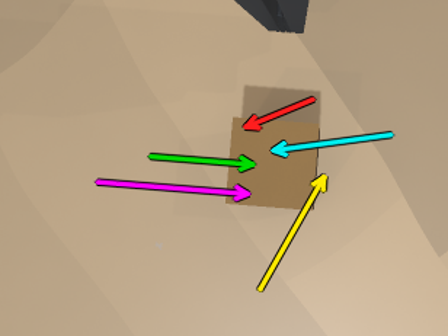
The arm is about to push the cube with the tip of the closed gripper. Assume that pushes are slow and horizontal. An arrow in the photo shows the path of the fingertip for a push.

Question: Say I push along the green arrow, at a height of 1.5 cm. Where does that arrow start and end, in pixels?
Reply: From (150, 156) to (252, 164)

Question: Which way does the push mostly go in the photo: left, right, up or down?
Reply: right

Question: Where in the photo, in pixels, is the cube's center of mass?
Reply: (276, 166)

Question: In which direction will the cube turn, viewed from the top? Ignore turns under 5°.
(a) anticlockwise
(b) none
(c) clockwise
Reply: b
